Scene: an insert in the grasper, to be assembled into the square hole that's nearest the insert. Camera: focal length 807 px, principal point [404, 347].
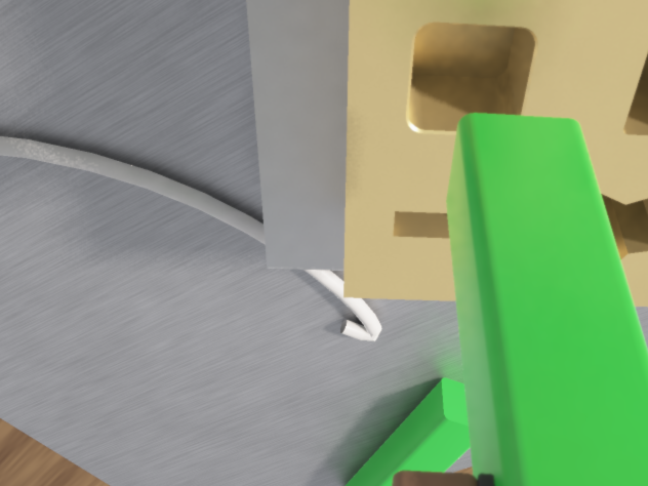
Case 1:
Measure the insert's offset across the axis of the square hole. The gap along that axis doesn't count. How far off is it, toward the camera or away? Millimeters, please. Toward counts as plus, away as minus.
-1.8 mm
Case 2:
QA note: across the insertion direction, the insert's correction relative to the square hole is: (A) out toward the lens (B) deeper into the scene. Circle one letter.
A
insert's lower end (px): [510, 167]
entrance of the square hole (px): [469, 83]
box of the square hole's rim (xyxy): [407, 23, 538, 135]
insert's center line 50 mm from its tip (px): [546, 352]
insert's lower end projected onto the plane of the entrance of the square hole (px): [495, 84]
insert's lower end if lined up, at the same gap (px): [482, 166]
